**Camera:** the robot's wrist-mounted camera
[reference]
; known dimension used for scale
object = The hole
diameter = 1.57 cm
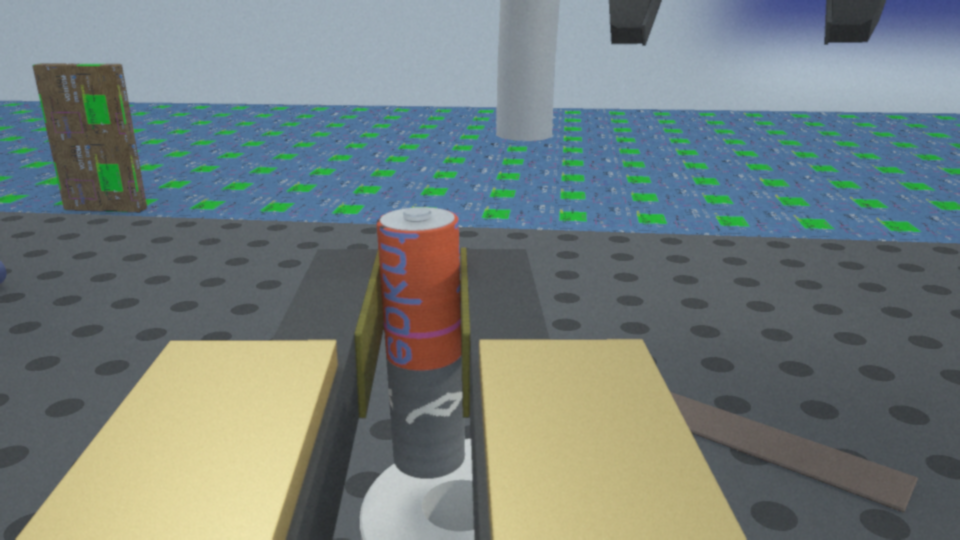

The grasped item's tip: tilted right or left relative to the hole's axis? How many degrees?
right, 1°
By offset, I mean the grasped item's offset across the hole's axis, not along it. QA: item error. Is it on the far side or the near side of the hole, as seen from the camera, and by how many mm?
Far side, 3.6 mm
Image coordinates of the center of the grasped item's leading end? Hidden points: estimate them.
(429, 458)
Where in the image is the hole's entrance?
(461, 504)
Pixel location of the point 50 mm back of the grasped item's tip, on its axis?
(417, 218)
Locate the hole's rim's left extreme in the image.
(421, 505)
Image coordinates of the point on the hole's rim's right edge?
(500, 502)
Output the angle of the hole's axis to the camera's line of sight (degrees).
51°
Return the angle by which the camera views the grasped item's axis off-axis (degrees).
54°
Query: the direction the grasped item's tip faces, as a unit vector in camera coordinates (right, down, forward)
[0.02, 0.93, 0.37]
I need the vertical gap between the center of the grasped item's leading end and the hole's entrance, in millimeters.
8.6 mm
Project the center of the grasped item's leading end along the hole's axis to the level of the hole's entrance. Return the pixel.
(430, 493)
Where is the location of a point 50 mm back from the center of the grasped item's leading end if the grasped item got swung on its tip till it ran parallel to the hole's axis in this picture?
(421, 218)
